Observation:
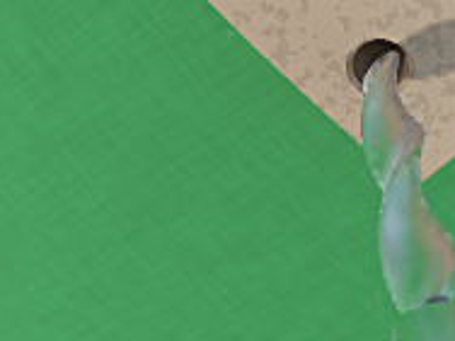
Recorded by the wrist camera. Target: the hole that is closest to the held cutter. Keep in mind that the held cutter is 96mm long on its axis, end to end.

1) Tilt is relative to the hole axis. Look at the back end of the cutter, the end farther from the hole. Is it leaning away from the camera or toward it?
Away
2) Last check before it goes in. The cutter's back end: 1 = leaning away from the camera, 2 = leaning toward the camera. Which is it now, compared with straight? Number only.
1
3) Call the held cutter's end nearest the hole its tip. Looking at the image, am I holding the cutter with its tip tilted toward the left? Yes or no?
Yes
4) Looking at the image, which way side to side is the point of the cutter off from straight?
Left
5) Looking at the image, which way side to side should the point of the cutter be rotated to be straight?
Right
